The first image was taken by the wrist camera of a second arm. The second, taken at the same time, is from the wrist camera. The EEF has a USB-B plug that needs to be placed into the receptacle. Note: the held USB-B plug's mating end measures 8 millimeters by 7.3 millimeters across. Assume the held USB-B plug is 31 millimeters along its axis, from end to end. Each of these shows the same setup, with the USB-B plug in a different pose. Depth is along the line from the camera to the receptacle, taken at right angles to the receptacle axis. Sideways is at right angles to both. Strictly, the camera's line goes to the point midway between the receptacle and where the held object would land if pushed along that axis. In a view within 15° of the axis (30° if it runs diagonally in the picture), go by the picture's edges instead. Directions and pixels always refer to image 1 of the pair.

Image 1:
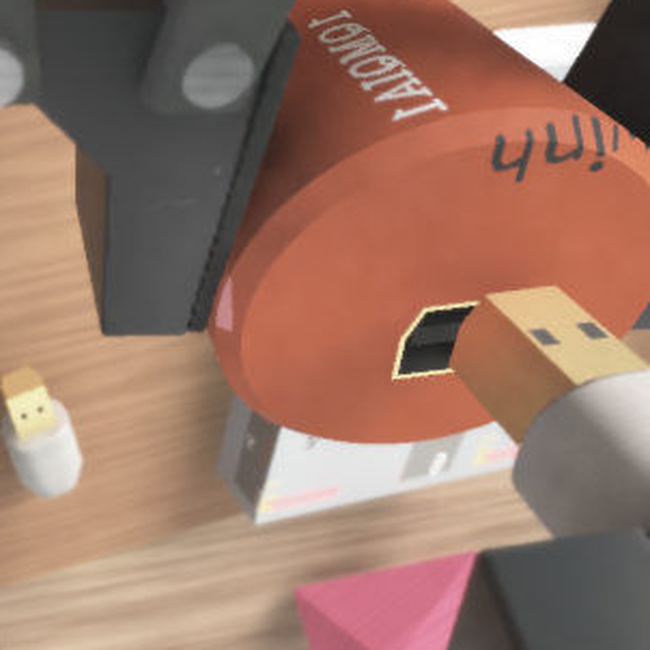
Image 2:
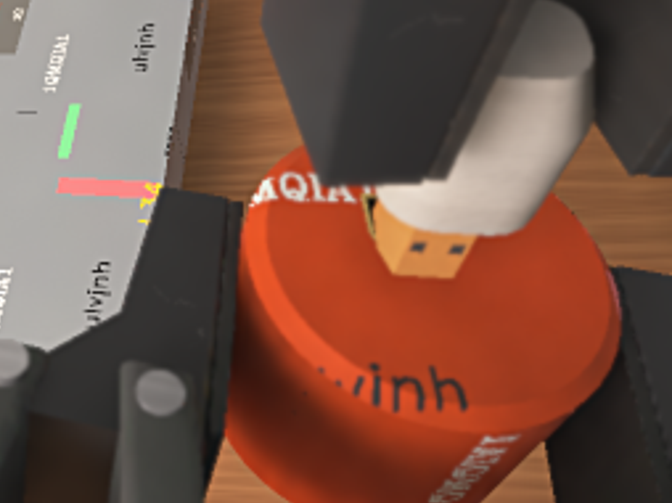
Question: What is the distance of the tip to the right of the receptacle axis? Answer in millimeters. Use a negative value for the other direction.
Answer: 4

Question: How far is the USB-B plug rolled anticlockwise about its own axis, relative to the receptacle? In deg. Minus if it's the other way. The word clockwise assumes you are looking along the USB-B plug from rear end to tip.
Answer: -3.7

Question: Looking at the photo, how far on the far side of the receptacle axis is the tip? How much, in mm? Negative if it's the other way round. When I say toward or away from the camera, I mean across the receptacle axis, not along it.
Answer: -3

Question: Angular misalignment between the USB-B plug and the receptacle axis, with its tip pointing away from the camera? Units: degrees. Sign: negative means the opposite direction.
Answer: 0.2

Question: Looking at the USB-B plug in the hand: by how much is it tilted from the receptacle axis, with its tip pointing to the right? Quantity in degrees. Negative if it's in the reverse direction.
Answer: -5.1

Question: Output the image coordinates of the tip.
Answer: (505, 323)

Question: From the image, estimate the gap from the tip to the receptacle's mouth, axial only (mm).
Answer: 3

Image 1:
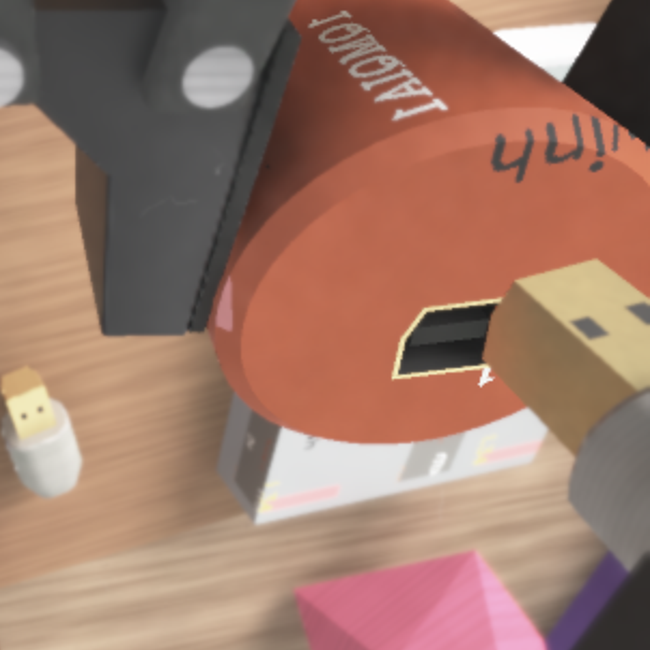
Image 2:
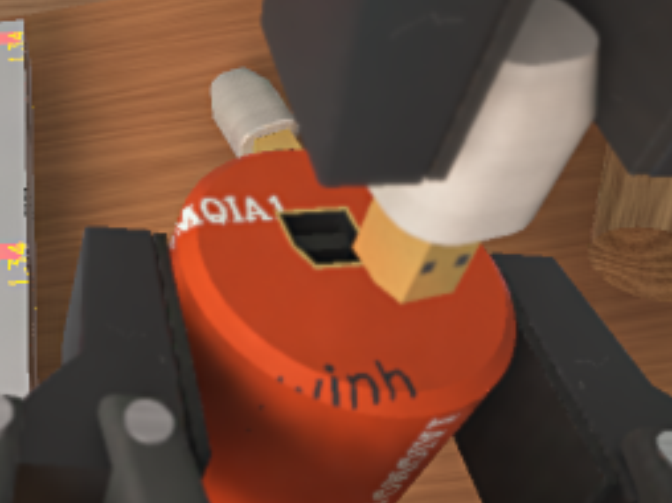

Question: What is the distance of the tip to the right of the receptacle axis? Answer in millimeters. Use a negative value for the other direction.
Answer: 6

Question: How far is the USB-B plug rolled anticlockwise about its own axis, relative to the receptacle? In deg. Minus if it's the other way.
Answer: 4.1

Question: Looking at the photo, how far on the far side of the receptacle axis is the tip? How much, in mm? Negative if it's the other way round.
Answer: -10

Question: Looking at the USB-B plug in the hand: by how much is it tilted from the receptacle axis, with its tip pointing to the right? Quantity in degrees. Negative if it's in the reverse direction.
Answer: -5.9

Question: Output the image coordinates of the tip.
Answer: (543, 306)

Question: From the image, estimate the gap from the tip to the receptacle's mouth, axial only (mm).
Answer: 9
